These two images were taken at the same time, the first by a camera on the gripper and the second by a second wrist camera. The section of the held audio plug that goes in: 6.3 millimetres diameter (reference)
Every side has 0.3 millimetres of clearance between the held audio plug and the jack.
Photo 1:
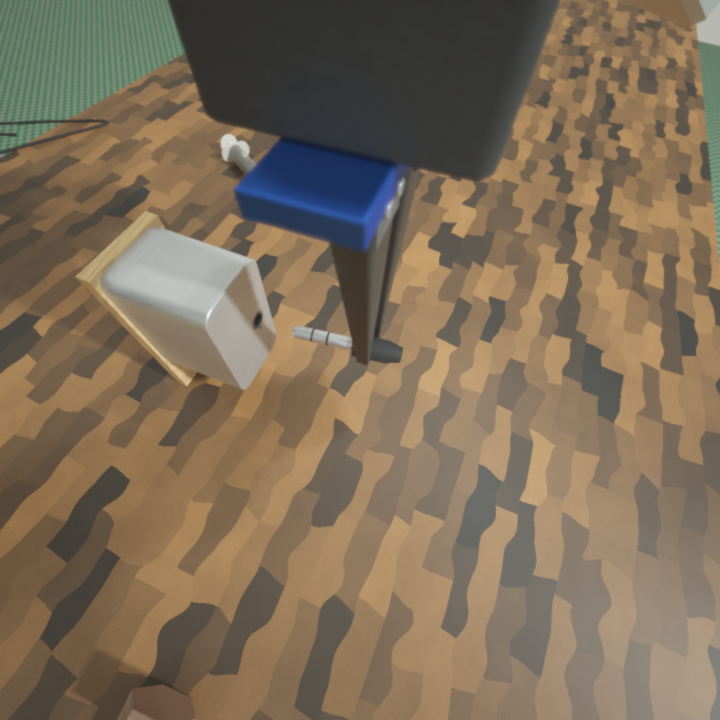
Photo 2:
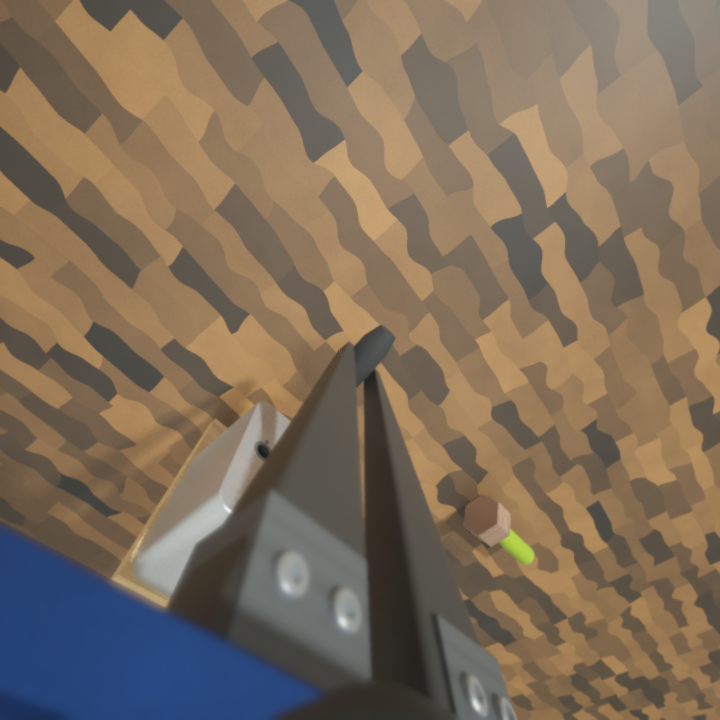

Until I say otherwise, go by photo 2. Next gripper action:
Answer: Swing the held audio plug's back end 8.0 degrees down in the image and 3.1 degrees away from the camera, pivoting on its leading end. Shift the held audio plug 2 mm up in the image and 3 mm away from the camera. Then guide it straight in.
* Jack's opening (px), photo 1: (257, 319)
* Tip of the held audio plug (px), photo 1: (294, 331)
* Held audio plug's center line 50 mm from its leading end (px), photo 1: (395, 353)
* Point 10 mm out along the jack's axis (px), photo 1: (275, 326)
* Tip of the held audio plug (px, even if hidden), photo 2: (299, 429)
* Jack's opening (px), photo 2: (263, 451)
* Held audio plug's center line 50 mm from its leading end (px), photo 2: (382, 337)
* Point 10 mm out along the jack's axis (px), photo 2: (280, 438)
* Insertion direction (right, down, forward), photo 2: [-0.75, 0.62, 0.23]
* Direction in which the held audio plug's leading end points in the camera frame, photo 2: [-0.65, 0.71, 0.28]
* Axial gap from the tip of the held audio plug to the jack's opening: 21 mm
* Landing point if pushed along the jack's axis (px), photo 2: (263, 457)
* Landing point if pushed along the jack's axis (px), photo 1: (255, 317)

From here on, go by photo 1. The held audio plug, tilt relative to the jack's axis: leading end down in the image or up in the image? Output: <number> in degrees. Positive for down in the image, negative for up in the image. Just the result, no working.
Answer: +7.4

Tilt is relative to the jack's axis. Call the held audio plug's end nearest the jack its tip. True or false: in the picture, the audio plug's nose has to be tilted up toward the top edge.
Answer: True
